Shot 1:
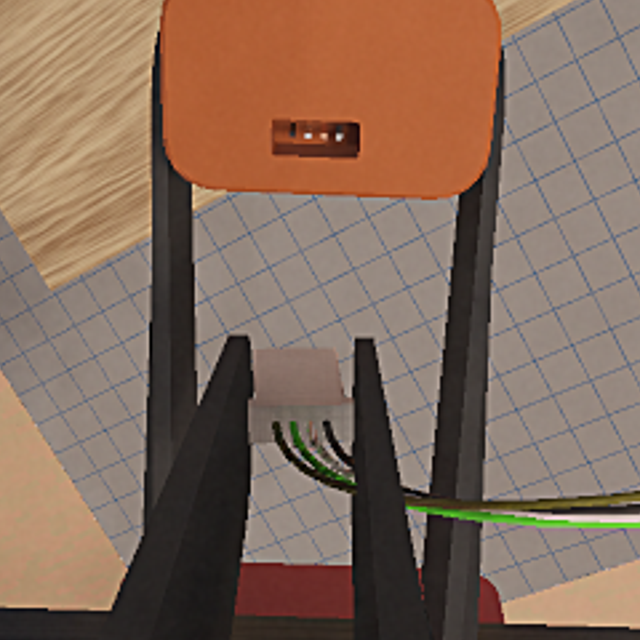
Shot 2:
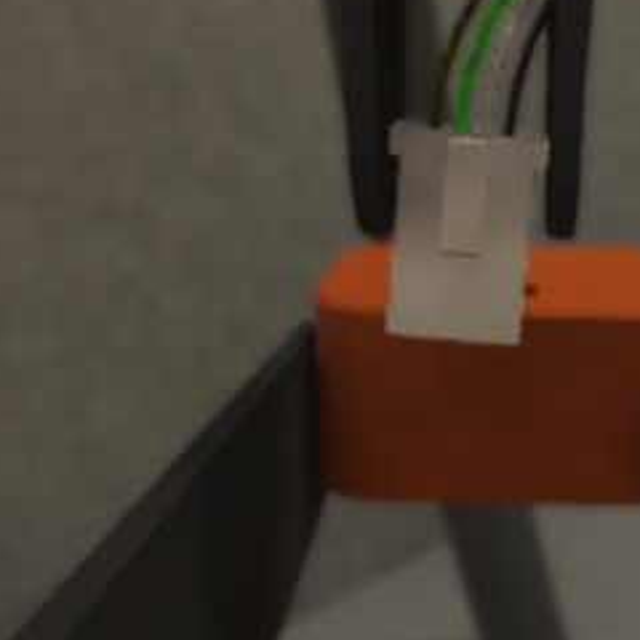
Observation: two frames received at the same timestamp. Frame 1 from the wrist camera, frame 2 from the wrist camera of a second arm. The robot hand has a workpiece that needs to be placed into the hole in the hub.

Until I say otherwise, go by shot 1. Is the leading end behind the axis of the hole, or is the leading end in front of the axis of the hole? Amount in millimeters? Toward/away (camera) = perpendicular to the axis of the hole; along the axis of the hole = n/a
Behind, 29 mm

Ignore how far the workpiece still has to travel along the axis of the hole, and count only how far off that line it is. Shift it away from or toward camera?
Toward

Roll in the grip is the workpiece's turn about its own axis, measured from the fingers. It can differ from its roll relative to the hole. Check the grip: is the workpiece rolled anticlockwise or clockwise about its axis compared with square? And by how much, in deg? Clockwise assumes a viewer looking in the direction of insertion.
0.0 degrees

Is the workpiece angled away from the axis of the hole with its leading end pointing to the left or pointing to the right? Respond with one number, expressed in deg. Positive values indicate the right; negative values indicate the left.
-4.7

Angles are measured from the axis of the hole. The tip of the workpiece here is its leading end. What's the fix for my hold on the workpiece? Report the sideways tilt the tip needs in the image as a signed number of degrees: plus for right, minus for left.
4.7°

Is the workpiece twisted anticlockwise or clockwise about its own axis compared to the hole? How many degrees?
Anticlockwise, 1.2 degrees
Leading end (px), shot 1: (294, 362)
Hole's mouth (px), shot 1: (315, 139)
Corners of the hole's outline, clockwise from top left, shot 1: (271, 118), (360, 122), (358, 159), (270, 155)
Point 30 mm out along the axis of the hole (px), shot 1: (309, 209)
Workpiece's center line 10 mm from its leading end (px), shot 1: (298, 396)
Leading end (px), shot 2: (453, 333)
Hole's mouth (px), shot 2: (488, 289)
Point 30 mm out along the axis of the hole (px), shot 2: (490, 14)
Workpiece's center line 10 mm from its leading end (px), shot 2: (463, 219)
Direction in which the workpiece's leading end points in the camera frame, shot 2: [-0.10, 0.95, 0.29]
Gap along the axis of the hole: 5 mm
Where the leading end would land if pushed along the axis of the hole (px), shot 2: (453, 385)
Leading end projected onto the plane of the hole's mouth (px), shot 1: (296, 347)

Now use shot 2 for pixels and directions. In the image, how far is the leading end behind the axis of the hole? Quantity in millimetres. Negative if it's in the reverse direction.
-29

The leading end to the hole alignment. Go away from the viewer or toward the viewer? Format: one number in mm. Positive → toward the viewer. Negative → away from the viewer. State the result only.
-29
